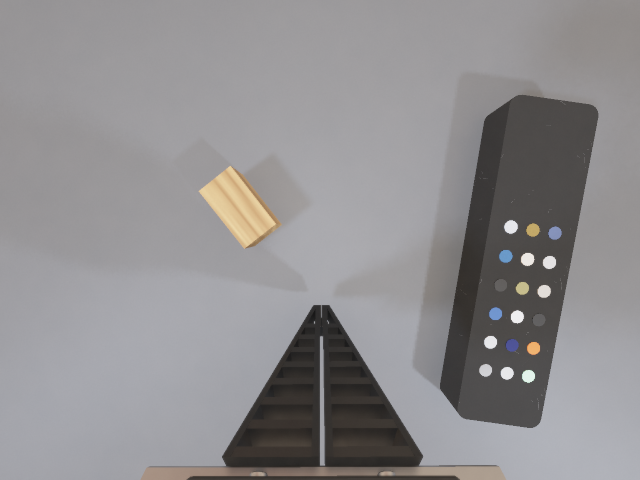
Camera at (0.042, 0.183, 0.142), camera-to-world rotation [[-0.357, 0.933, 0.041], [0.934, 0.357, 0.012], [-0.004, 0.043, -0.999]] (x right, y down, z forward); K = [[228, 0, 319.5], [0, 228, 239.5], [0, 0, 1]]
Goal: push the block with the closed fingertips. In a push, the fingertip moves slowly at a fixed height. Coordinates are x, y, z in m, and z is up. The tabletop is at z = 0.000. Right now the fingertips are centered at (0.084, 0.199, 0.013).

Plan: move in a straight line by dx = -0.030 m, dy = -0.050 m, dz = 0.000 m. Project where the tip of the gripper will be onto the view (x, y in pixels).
(257, 229)

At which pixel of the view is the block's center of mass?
(243, 209)

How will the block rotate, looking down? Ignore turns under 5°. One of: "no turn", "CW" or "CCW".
no turn

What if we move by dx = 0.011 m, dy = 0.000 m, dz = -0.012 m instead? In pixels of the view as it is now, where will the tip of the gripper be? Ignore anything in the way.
(315, 318)
